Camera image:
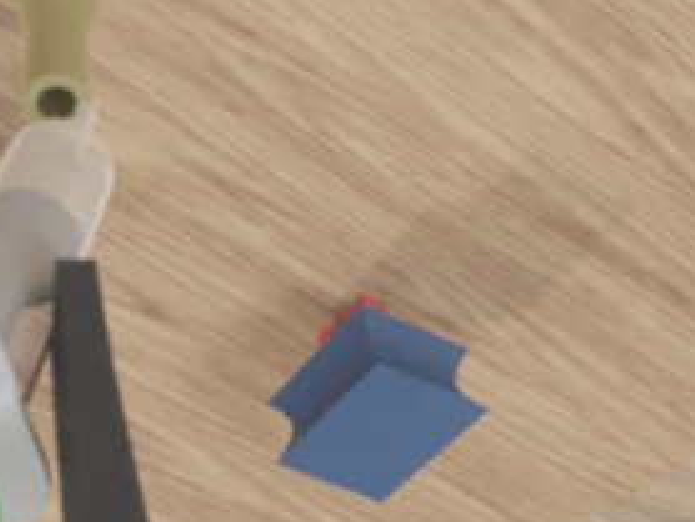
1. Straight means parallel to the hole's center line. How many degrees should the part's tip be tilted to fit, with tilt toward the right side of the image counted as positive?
-11°
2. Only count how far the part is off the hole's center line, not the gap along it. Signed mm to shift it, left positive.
5.2 mm
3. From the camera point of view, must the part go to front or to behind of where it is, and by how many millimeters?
To behind, 0.9 mm
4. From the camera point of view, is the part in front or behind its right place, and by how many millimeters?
In front, 0.9 mm
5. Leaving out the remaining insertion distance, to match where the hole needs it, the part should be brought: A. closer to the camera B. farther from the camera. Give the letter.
B
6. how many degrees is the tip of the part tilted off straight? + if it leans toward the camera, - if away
-10°
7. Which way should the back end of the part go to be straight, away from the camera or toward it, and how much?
Away from the camera, 10 degrees.
